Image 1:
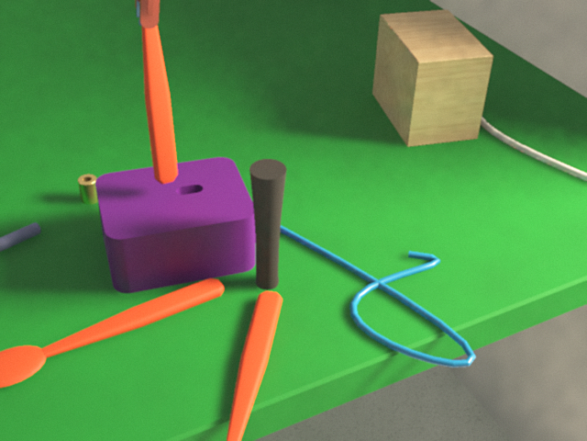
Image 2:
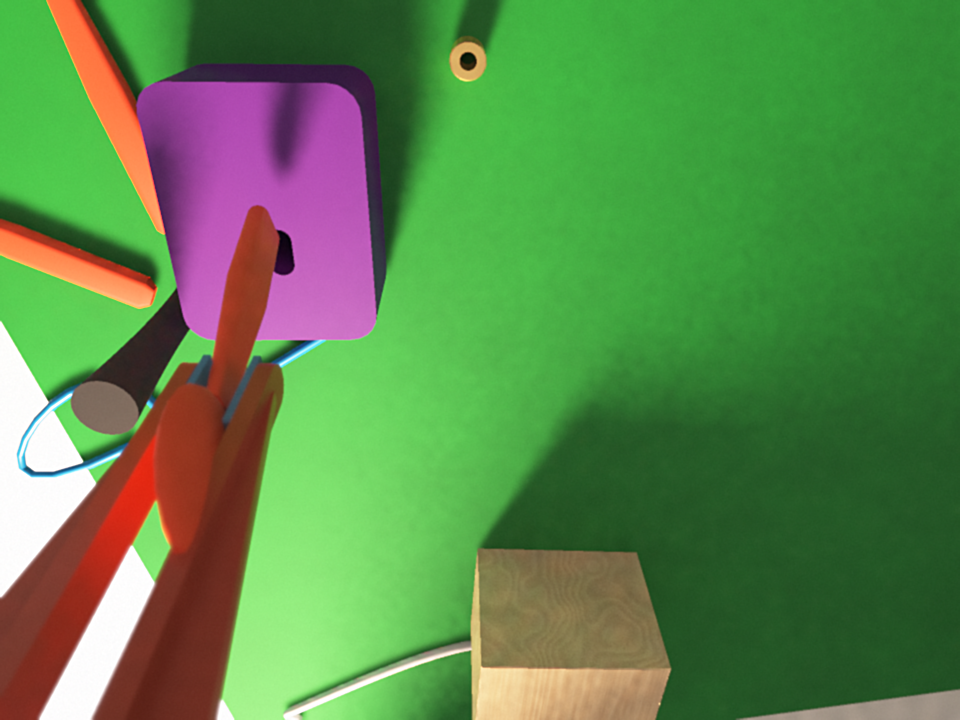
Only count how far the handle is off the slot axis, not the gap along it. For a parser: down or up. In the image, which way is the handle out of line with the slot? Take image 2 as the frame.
up
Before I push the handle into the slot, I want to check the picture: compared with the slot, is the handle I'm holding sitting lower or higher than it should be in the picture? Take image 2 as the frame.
higher
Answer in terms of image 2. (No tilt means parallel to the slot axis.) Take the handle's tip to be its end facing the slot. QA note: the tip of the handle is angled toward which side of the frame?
Left
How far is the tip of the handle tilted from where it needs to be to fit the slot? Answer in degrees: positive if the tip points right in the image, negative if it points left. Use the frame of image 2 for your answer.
-9°
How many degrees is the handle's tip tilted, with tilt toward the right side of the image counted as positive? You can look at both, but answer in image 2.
-9°
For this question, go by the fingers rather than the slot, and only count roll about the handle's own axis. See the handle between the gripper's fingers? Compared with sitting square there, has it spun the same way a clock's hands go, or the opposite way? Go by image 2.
It has spun the opposite way to a clock's hands, by 14°.
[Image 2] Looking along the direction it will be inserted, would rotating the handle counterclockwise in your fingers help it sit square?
No
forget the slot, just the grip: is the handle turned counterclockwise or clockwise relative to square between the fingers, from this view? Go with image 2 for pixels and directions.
counterclockwise
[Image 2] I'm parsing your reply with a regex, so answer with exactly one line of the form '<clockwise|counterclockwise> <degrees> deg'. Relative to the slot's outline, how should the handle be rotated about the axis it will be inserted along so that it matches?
clockwise 14 deg
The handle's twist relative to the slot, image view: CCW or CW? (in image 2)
CCW
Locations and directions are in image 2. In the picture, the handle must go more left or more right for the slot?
More right
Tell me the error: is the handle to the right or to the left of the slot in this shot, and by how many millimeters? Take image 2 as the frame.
To the left, 1.0 millimeters
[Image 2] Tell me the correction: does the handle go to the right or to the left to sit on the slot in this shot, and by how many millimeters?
To the right, 1.0 millimeters
